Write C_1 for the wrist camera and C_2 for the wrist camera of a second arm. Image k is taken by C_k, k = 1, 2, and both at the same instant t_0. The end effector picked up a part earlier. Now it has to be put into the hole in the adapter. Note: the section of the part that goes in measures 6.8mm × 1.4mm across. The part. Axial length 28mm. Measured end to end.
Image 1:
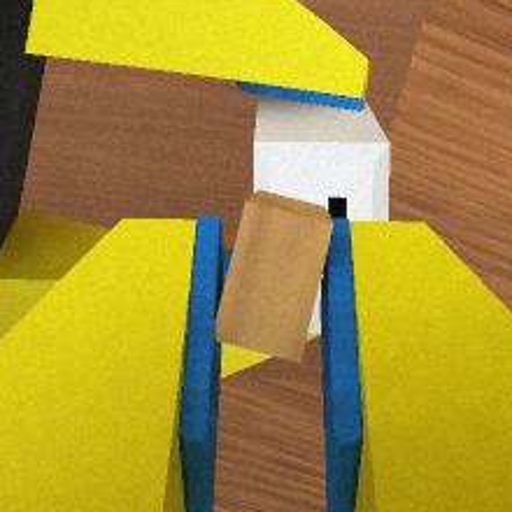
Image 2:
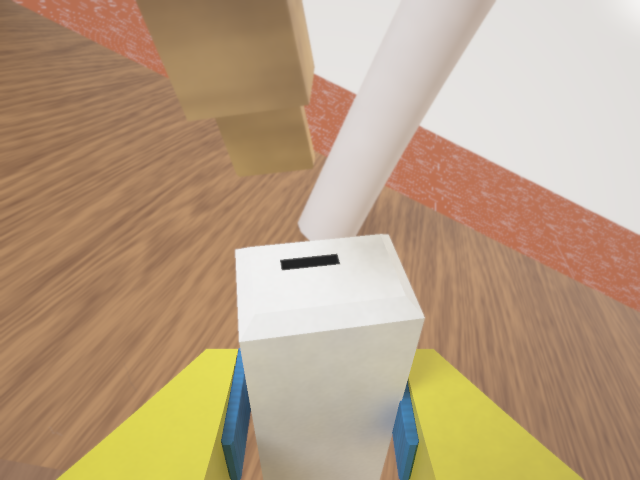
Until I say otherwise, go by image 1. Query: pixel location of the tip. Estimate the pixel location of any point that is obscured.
x=280, y=242
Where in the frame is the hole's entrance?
x=337, y=230
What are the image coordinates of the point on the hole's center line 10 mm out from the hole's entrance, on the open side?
x=342, y=259
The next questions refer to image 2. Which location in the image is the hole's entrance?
x=310, y=261
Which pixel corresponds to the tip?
x=276, y=168
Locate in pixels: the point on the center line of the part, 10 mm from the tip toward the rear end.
x=242, y=53
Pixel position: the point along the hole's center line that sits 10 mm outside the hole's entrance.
x=310, y=197
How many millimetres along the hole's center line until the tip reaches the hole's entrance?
18.0 mm
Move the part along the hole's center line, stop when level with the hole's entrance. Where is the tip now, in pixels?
x=284, y=304
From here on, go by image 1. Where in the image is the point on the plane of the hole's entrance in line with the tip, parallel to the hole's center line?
x=279, y=194
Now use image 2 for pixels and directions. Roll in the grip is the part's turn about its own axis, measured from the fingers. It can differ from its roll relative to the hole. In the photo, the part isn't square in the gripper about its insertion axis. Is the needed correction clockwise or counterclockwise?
Counterclockwise
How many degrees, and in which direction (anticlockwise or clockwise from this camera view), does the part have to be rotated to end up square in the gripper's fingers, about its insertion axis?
13.5°, anticlockwise
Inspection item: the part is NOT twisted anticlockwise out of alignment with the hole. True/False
True
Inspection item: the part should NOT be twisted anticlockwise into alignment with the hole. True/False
False
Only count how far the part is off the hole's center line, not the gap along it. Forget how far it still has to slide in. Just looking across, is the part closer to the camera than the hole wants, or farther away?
closer
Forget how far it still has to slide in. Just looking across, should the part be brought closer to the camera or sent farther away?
farther away
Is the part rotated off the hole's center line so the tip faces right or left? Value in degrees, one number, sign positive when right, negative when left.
11.3
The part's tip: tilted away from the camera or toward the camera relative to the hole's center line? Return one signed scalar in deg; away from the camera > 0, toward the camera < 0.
2.7
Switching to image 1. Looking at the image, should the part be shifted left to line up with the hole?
No
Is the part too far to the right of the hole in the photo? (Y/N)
N
